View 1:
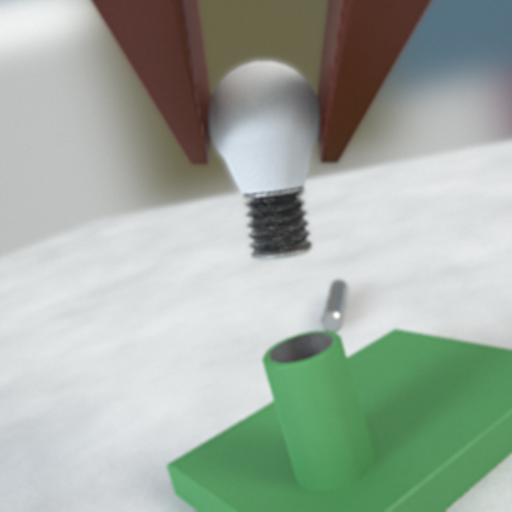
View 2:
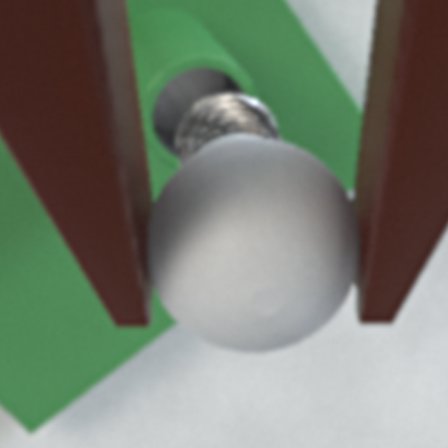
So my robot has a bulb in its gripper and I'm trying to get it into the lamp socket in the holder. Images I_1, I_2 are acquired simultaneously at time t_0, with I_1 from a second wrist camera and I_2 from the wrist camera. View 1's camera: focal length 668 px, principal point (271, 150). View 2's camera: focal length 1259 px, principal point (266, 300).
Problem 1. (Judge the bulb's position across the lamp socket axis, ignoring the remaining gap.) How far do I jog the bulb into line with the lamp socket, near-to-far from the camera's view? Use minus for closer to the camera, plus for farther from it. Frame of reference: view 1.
+4 mm

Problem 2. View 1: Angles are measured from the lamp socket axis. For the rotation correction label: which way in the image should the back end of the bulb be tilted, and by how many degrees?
Left, 9°

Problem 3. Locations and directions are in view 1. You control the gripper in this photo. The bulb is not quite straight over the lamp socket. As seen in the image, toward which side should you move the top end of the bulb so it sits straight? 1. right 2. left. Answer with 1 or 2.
2

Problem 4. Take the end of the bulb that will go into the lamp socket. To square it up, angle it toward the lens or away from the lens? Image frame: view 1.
Away from the lens

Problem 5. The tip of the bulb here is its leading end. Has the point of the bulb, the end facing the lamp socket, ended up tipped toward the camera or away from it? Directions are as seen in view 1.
Toward the camera

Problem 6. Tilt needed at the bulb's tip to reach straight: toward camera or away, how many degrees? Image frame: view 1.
Away, 4°

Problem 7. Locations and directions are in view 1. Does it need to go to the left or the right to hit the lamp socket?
left

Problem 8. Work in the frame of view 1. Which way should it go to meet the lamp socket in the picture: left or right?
Left
